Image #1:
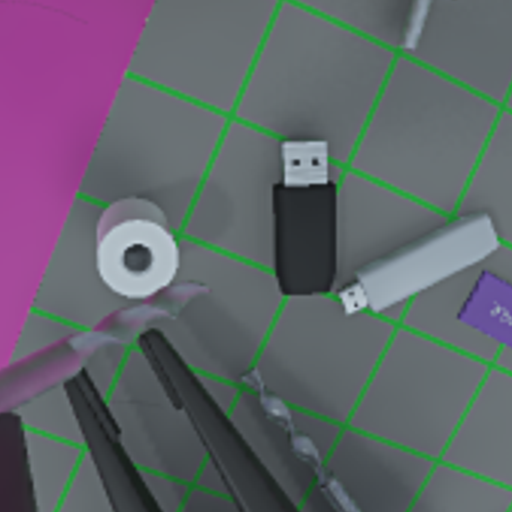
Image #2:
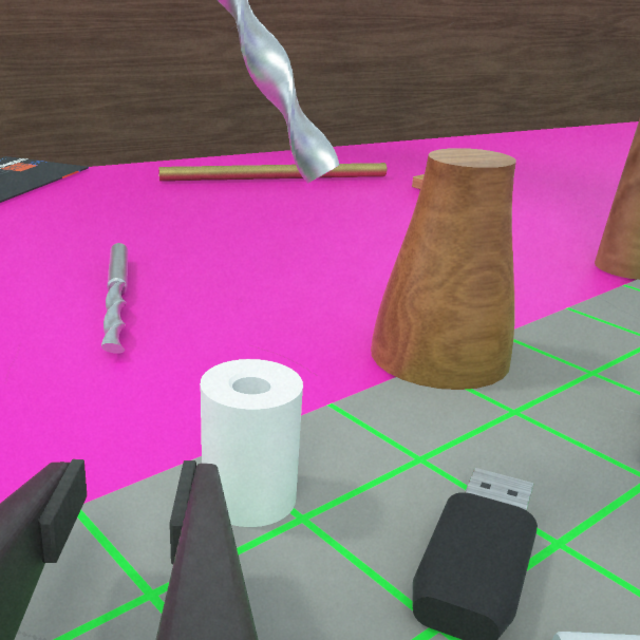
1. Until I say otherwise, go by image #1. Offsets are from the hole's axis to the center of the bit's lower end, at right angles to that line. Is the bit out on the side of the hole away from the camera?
No

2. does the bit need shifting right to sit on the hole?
no

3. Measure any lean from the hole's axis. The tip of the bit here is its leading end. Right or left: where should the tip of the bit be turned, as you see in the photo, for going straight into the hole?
left
